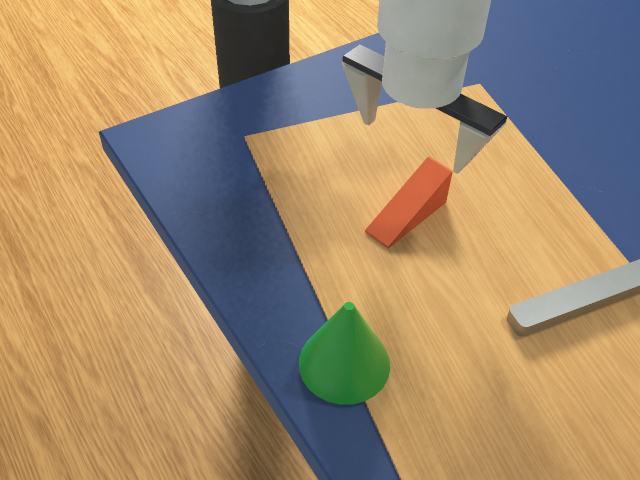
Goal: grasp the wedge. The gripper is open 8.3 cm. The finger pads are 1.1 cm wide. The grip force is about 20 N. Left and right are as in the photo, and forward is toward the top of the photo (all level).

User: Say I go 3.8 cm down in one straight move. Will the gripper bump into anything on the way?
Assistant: No
